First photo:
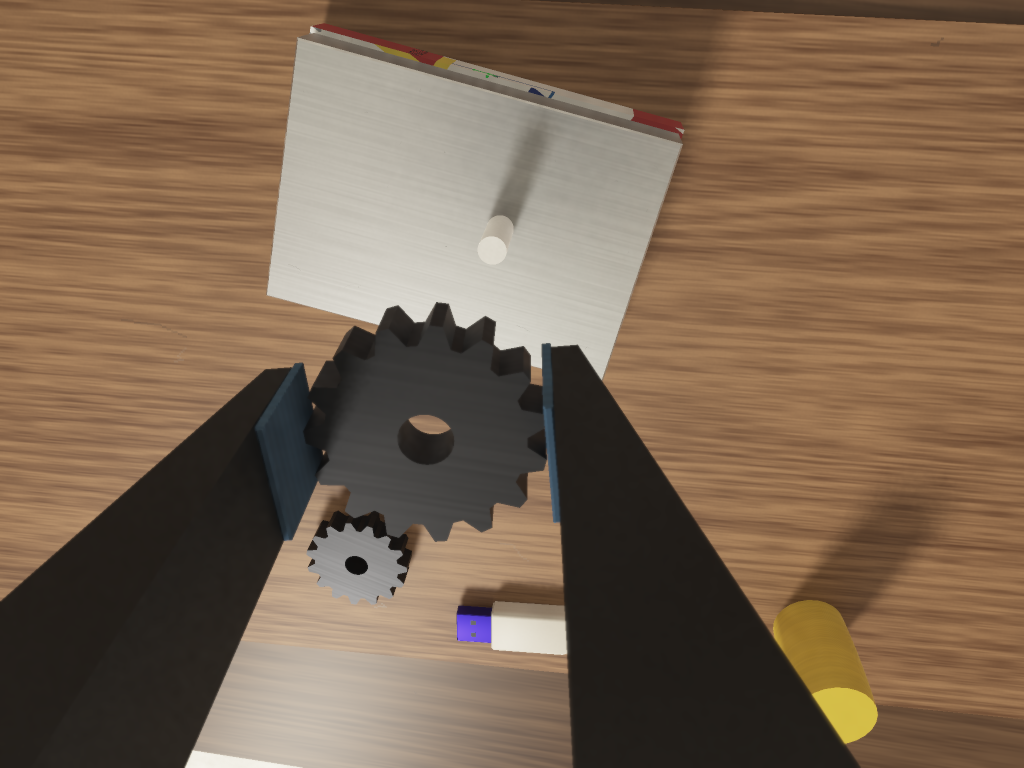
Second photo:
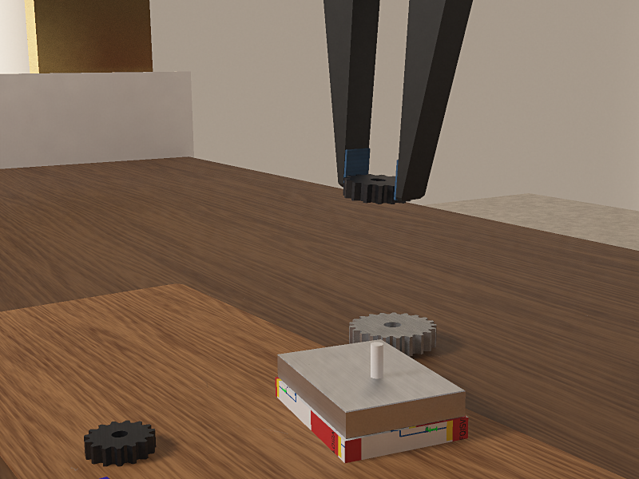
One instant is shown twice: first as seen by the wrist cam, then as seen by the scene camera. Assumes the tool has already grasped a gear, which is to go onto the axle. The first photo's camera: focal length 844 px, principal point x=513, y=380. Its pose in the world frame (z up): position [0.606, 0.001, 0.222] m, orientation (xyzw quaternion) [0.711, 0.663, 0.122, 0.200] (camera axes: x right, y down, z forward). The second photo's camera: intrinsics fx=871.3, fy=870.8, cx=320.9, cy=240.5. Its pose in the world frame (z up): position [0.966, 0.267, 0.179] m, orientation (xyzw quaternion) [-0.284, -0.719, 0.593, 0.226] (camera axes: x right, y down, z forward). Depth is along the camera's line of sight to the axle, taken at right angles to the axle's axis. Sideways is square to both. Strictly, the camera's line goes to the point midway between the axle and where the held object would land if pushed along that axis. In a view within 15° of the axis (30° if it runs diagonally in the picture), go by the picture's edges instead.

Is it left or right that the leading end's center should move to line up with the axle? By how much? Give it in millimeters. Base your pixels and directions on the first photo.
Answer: 0.0 mm
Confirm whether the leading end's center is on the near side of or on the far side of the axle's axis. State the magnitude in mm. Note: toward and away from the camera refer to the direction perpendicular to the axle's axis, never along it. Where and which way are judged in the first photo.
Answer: far side, 0.1 mm
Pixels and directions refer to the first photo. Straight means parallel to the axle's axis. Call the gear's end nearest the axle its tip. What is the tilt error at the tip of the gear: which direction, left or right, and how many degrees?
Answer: Left, 3°
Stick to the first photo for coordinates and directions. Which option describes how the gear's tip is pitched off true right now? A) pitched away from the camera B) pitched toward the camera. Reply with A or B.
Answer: A
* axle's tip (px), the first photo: x=492, y=250
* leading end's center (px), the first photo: x=432, y=410
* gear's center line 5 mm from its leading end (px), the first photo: x=428, y=427
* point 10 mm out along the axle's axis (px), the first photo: x=486, y=265
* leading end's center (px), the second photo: x=377, y=197
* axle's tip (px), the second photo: x=376, y=344
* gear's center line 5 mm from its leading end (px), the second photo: x=377, y=187
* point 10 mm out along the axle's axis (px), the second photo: x=376, y=324
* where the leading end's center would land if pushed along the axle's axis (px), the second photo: x=376, y=344
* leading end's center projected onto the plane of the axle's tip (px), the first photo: x=492, y=251
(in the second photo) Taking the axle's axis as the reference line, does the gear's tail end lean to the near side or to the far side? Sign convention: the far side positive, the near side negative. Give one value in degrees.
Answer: -2
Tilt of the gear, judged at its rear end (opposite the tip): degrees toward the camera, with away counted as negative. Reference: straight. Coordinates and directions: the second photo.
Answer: 2°
